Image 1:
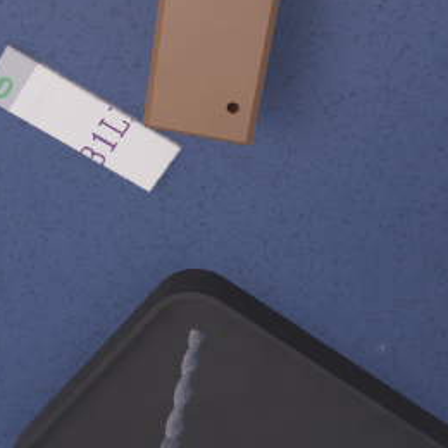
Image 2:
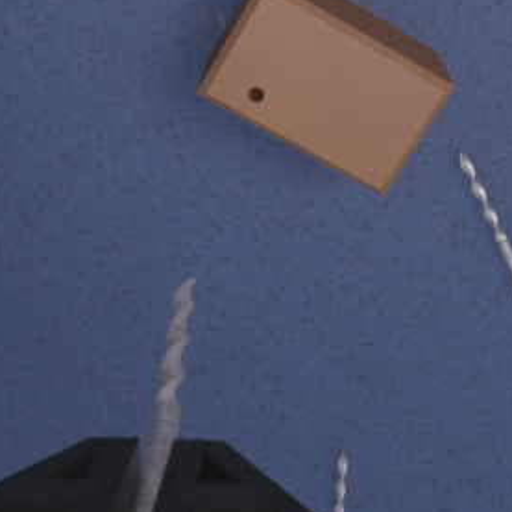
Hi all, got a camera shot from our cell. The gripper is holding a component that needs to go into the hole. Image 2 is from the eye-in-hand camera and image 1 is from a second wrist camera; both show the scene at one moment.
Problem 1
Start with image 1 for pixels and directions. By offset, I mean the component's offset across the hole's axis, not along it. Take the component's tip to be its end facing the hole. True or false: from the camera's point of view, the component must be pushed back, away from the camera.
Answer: False

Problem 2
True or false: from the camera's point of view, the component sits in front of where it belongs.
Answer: False

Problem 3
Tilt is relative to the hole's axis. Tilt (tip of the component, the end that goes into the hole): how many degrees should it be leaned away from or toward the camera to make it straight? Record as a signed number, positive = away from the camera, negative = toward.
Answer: -1.7°

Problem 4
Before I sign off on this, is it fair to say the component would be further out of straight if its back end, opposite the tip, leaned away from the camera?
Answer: No

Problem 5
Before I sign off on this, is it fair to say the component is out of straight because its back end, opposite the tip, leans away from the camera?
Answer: No

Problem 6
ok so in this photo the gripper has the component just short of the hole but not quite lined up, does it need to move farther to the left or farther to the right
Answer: farther to the left

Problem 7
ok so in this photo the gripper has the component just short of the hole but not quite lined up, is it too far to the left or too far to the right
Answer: too far to the right
